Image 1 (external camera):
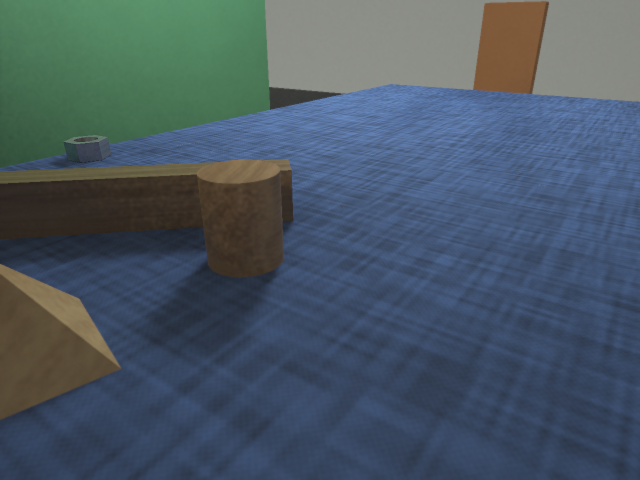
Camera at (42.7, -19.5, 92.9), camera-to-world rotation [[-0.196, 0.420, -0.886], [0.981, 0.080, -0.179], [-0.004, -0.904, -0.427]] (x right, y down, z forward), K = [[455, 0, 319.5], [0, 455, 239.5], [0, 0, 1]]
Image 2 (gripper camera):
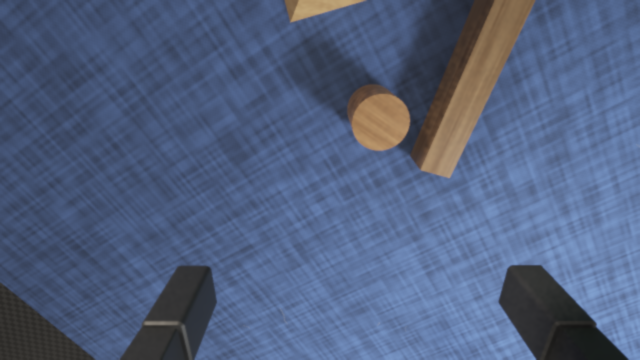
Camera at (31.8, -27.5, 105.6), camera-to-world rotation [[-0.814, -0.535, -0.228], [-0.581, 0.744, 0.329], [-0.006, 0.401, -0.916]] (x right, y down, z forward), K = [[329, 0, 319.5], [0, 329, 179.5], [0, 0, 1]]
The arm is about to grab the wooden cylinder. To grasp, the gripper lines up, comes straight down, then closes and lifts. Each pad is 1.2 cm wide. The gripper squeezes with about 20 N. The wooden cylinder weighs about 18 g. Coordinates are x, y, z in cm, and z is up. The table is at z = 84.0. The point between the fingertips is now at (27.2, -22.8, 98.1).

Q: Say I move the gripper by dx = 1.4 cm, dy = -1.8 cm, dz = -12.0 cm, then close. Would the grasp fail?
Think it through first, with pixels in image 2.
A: Open fingertips: (267, 115) and (407, 114)
Their height above the table: 2.2 cm
Way in: clear.
The fingers overlap it by 1.6 cm from their tips.
Width at the pads: 3.1 cm
Once gripped, the pads press on it head-on.
Weight: about 18 g
Center of mass: (375, 115), 0.1 cm horizontally from the middle of where it's gripped
The pads can hold that.
Answer: No

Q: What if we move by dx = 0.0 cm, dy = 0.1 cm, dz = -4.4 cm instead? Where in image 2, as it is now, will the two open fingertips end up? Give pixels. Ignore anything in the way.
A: (245, 212) and (447, 211)

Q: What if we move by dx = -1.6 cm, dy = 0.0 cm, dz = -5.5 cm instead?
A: (282, 217) and (465, 216)

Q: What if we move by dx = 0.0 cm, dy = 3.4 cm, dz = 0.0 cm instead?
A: (164, 352) and (421, 352)

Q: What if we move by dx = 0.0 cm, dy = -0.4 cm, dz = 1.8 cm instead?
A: (199, 328) and (552, 328)
